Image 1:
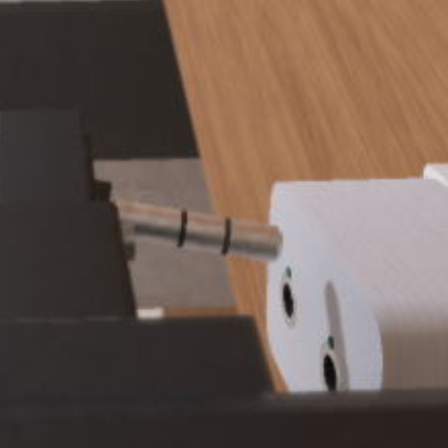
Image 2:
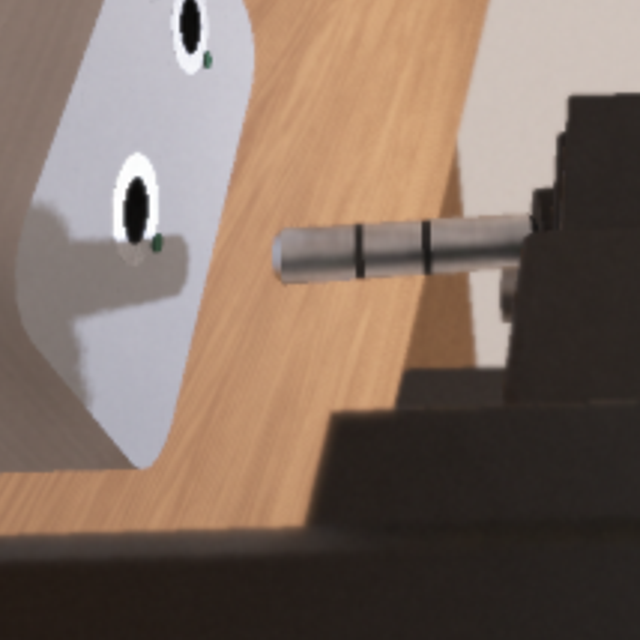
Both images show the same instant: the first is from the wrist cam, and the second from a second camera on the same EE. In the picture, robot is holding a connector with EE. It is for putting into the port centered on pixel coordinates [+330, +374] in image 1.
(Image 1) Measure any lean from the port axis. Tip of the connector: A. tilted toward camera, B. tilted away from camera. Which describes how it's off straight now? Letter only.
A

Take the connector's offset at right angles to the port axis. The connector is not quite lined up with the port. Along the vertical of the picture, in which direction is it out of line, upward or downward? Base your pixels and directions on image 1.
Upward

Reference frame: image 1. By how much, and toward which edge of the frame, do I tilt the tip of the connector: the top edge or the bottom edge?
11° toward the top edge

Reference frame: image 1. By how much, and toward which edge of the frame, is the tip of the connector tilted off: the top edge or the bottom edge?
11° toward the bottom edge
